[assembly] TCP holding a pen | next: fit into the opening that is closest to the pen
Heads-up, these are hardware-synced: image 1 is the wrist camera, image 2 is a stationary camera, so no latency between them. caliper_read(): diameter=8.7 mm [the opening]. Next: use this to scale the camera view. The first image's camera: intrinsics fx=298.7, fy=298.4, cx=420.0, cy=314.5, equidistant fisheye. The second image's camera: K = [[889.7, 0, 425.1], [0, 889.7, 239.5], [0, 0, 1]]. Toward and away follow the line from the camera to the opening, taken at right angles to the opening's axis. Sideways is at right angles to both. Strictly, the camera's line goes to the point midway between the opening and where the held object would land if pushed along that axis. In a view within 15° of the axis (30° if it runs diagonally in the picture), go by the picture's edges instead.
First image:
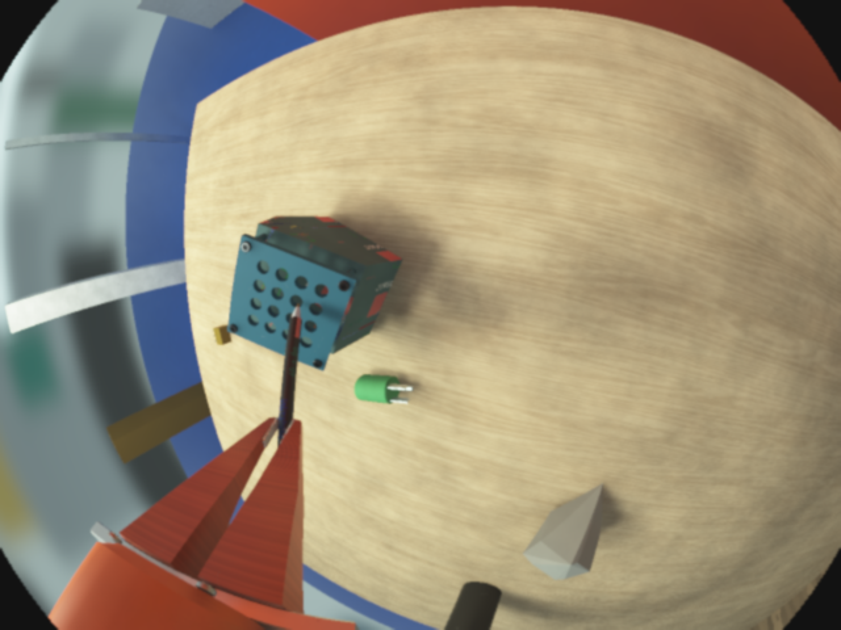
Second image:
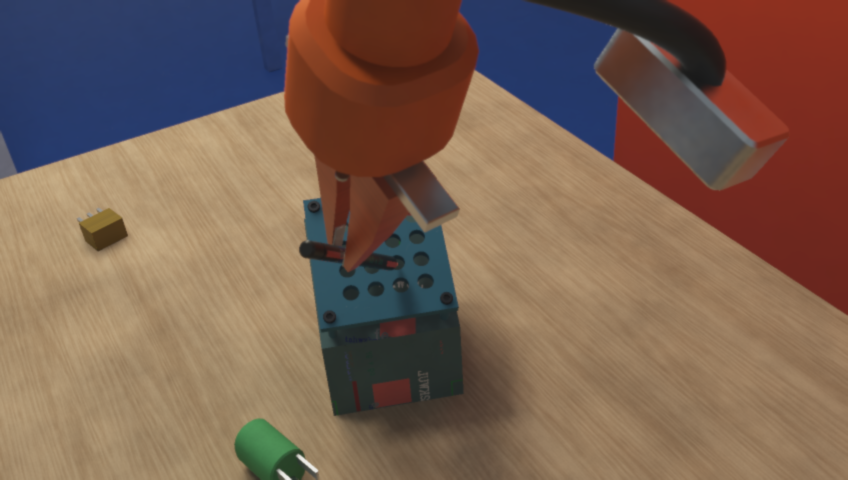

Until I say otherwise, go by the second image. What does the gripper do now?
Tilt the pen's back end 20° right and 21° away from the camera, pivoting on its leading end. Shift the pen 1 mm left and 2 mm away from the camera. Then slide it straight in.
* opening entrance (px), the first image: (296, 301)
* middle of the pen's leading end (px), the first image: (298, 303)
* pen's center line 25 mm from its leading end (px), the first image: (293, 340)
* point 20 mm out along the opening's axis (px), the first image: (284, 316)
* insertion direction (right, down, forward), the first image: [-0.02, -0.46, 0.89]
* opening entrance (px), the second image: (396, 262)
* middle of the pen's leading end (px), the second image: (397, 264)
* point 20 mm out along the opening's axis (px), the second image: (396, 245)
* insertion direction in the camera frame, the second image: [-0.02, 0.45, 0.90]
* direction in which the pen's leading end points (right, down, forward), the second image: [0.32, 0.09, 0.94]
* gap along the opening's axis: 2 mm
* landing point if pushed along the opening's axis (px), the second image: (397, 266)
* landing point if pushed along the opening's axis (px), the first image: (299, 302)
